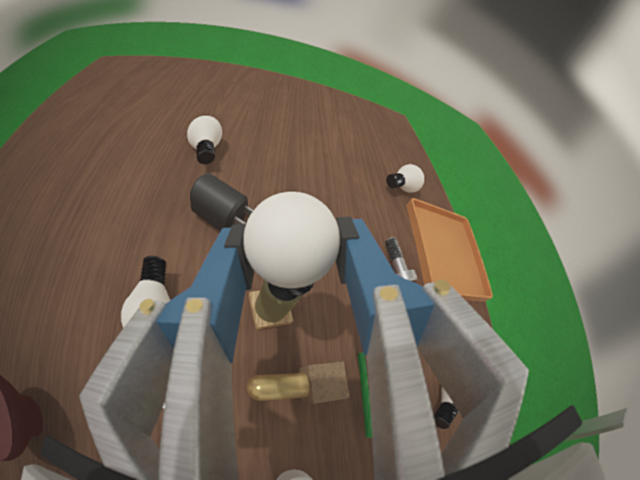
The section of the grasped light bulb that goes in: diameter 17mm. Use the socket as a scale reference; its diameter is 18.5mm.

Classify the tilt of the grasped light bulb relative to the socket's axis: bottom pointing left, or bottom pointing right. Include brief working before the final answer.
Bottom at [298, 280]
50 mm back along its center line: [288, 220]
If it were straight, that would be at [339, 221]
The difference has a component of 48.6 px left
At about 2.95 px/mm, that's 48.6 / 2.95 = 16.5 mm
Its top leans asin(16.5 / 50) = 19° that way, so its bottom points right
Answer: Right
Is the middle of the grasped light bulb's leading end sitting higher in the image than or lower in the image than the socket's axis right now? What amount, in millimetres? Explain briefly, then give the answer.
Bottom at [298, 280], socket at [284, 284]
Gap along the axis ≈ 11.6 mm
Pushed straight in, it lands at [292, 288]
Its miss has a component of 3.1 px down in the image
Scale that way ≈ 1.72 px/mm
Offset = 3.1 / 1.72 = 1.8 mm
Answer: Lower, 1.8 mm
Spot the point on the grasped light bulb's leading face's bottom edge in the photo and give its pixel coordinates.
[297, 295]
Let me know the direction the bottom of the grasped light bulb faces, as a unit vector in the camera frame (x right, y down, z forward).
[-0.02, 0.53, 0.85]
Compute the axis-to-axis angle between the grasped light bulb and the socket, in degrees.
19°
